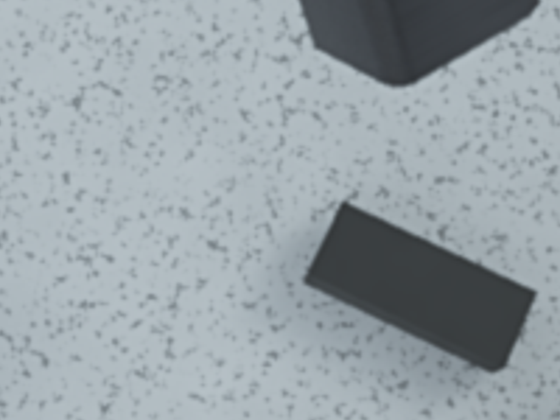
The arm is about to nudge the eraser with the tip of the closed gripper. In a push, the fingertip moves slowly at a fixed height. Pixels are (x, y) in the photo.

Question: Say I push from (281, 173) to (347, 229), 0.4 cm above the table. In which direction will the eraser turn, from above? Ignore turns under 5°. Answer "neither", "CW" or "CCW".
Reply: neither
